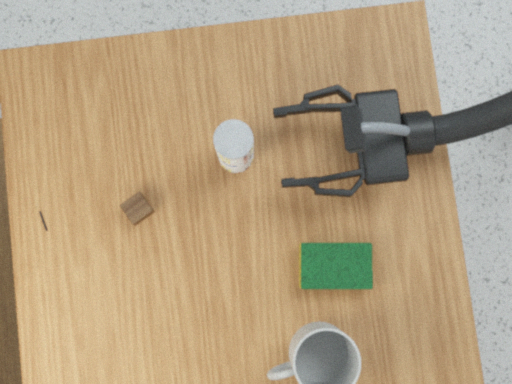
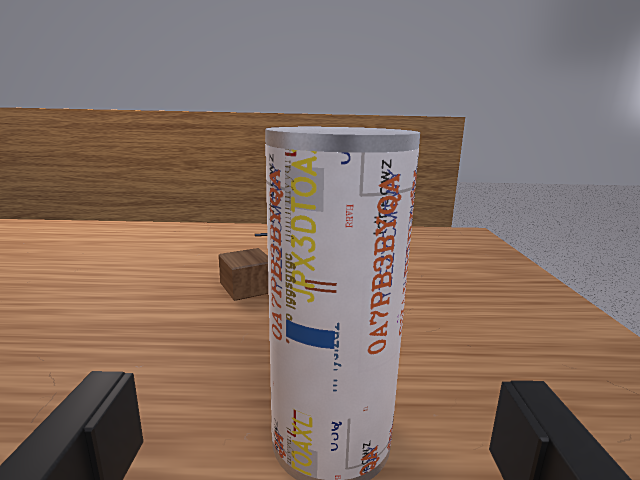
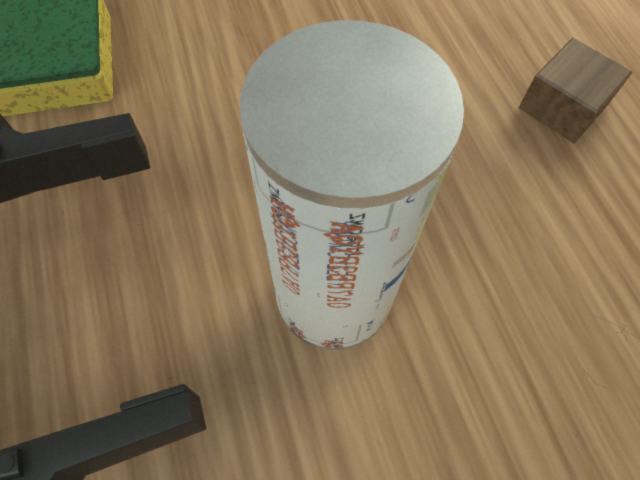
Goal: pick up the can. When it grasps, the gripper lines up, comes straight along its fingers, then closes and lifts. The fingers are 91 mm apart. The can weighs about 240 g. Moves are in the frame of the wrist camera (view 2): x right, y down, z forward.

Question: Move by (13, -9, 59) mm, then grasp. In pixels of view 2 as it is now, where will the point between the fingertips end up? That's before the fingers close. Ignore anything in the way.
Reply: (349, 327)

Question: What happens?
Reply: It's held firmly, and lifts cleanly.
